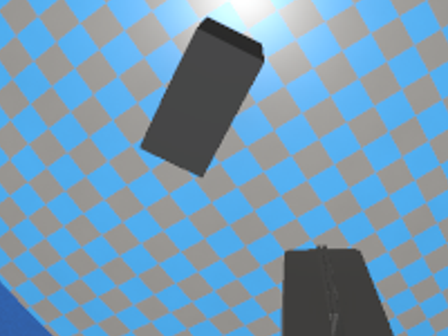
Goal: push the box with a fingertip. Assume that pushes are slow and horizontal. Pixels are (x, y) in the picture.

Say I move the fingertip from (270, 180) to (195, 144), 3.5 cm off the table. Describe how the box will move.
It slides, and turns clockwise by about 20° (seen from above).

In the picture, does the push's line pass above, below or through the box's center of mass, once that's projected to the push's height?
Below it

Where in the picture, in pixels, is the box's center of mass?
(204, 91)

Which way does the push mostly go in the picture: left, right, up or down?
left
